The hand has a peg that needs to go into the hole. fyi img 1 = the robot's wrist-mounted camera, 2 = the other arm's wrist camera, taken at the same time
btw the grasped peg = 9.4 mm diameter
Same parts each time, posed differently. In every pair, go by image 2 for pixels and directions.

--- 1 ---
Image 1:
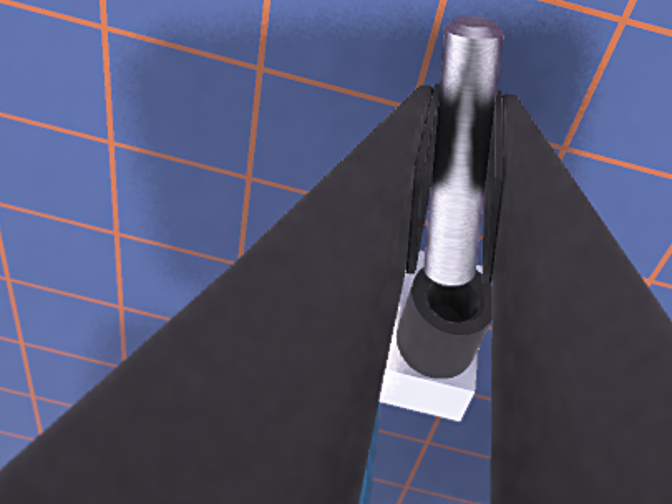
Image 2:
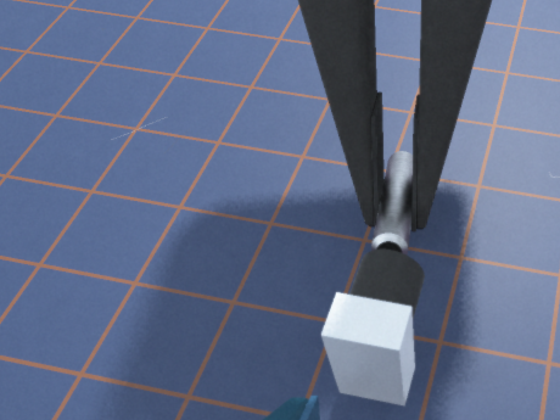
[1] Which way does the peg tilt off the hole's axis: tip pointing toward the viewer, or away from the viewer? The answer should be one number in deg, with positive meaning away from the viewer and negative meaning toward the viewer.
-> -18
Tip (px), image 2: [389, 252]
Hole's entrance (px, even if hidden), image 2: [392, 270]

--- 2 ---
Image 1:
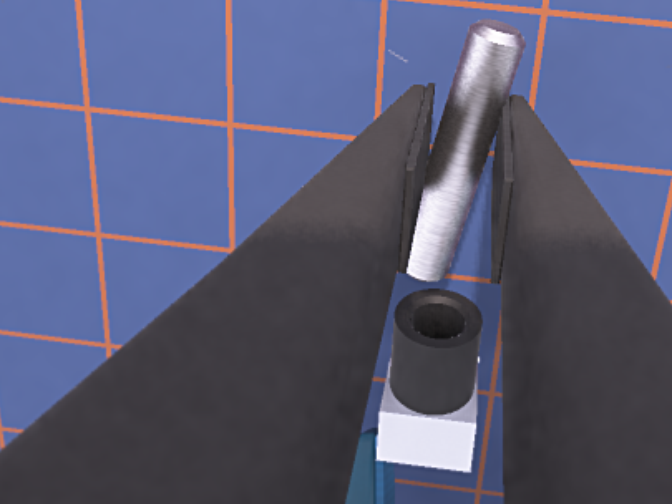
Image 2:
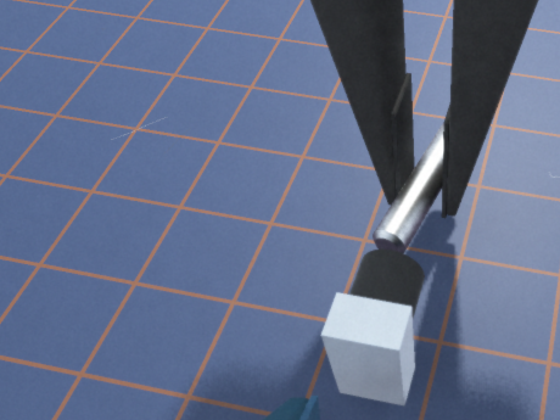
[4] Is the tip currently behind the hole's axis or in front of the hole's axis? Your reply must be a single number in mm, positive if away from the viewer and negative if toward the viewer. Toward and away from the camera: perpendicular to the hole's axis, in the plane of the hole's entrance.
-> 2.7
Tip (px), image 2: [386, 247]
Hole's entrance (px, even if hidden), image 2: [392, 270]

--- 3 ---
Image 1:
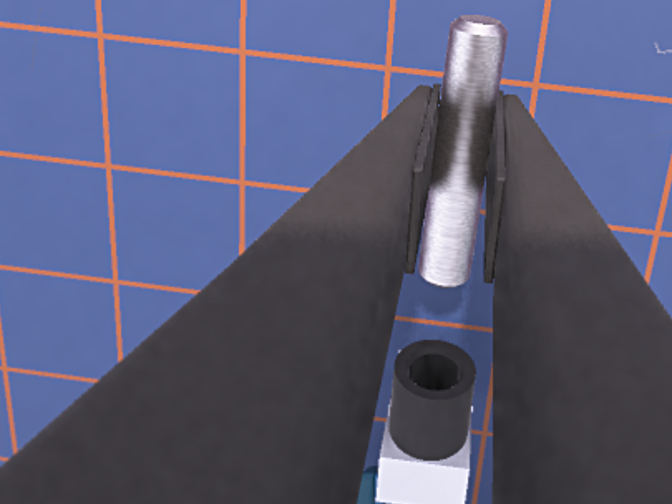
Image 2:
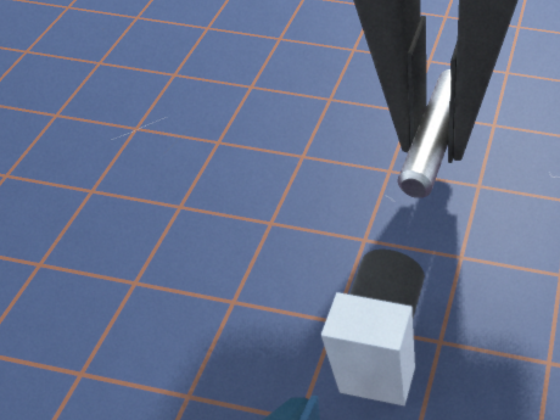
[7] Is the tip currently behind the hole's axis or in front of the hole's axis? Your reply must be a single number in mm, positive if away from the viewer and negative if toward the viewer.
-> -4.1
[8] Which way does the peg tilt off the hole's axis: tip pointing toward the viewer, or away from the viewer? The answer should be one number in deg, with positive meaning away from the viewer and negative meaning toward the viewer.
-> -1
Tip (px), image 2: [413, 188]
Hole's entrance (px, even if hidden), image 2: [392, 270]

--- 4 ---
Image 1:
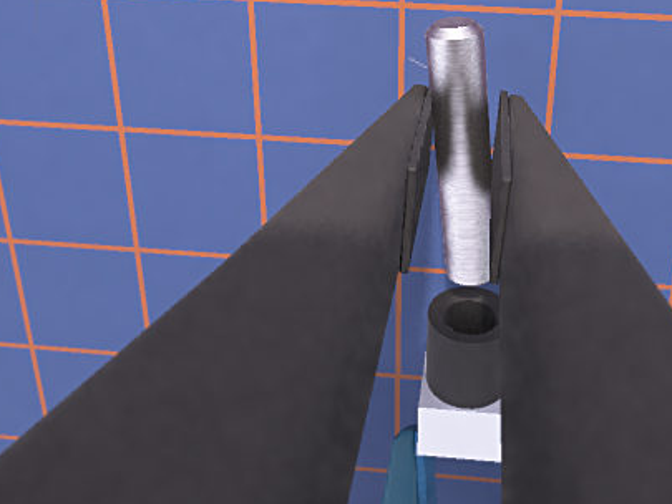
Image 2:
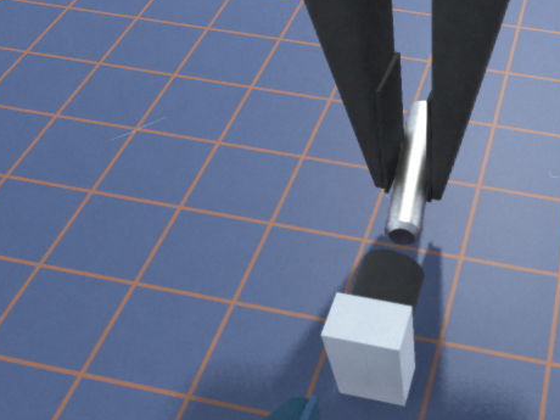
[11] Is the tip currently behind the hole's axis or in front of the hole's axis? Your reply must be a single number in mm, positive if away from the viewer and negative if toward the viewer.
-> -1.6
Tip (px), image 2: [401, 237]
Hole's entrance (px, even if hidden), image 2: [392, 270]

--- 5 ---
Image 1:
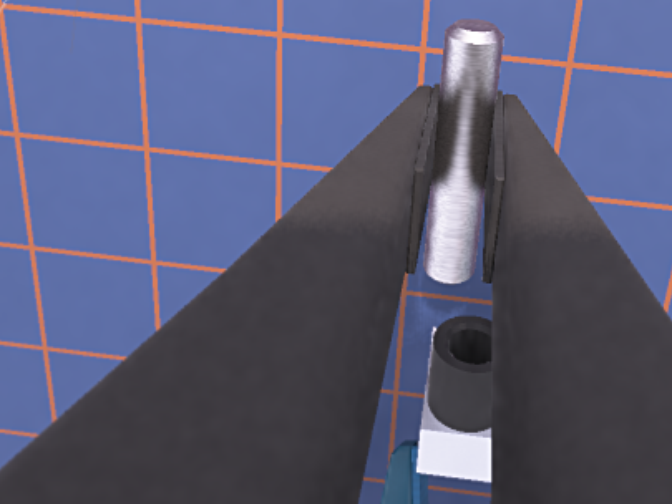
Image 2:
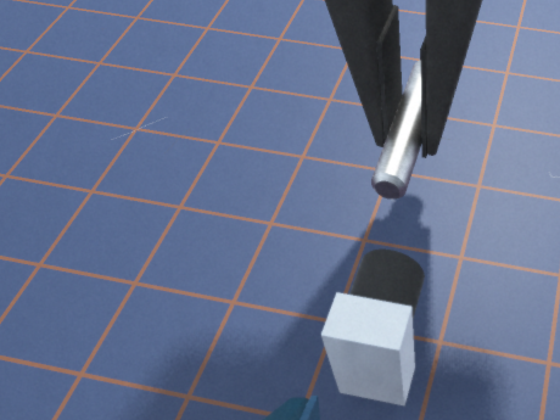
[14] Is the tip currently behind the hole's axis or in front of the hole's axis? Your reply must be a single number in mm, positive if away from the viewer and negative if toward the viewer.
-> -4.1
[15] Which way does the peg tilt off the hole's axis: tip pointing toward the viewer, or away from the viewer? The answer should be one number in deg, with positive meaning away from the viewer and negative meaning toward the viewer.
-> 2
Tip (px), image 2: [387, 190]
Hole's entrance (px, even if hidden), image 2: [392, 270]

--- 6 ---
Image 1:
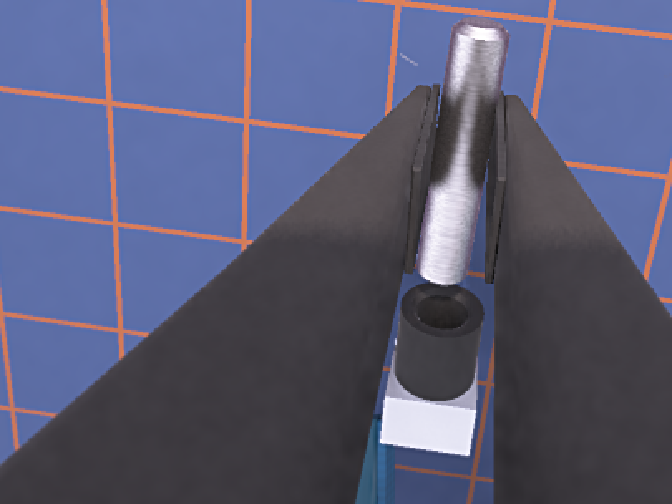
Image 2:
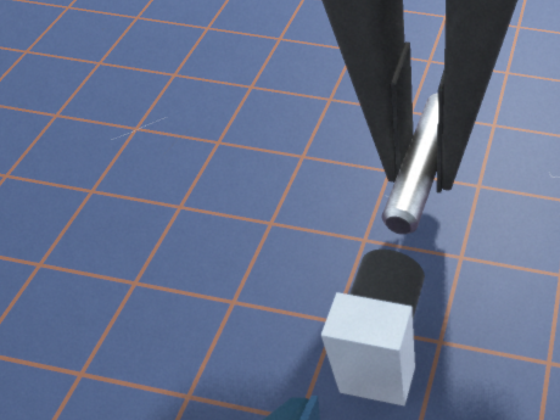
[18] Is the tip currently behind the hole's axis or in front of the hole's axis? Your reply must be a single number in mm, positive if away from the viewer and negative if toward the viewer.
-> -4.0
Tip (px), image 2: [398, 225]
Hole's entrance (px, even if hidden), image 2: [392, 270]
